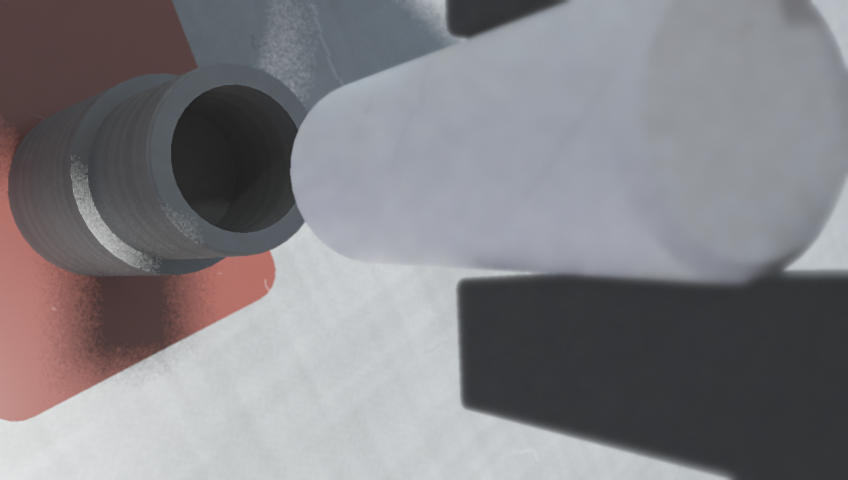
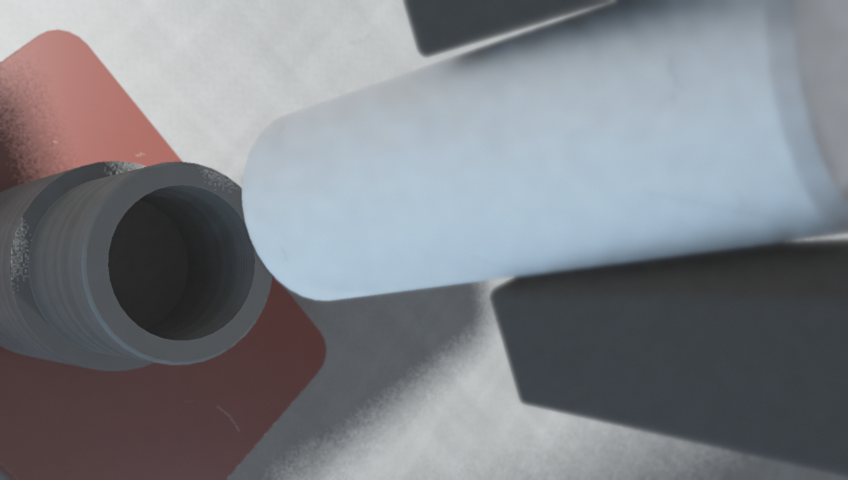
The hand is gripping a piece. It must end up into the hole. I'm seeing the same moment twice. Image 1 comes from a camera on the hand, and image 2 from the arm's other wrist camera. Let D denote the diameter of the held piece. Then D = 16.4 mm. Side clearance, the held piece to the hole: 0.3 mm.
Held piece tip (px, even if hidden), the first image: [372, 173]
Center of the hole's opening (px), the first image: [241, 158]
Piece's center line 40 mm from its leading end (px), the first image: [690, 125]
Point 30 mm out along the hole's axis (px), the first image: [398, 123]
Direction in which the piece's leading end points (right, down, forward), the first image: [-0.47, 0.00, 0.88]
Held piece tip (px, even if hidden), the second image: [312, 207]
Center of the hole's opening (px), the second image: [185, 262]
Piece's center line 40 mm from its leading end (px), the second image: [767, 100]
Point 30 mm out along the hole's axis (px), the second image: [336, 256]
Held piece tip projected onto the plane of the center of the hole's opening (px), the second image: [180, 223]
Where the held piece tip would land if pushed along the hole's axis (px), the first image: [234, 195]
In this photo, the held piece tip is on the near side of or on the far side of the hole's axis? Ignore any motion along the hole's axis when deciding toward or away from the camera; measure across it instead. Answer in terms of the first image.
Near side
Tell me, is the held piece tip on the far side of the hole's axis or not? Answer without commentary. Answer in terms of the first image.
No
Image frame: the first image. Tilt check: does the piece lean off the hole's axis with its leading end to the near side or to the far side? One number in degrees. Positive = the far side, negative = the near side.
11
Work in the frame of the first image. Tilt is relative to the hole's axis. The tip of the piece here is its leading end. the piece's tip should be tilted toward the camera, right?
yes
